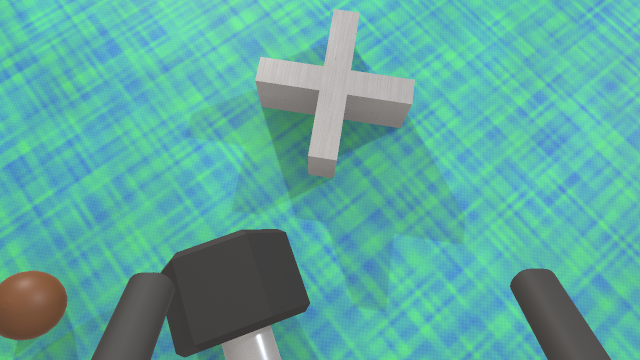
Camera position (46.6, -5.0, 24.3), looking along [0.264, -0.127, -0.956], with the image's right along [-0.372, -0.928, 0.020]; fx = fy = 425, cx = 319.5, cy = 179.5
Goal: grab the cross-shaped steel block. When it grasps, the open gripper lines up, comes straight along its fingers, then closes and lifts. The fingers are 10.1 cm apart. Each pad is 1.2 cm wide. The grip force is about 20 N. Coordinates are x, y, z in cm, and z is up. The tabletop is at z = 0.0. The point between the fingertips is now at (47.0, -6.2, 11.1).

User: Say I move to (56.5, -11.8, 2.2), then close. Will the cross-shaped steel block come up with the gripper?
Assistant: Yes
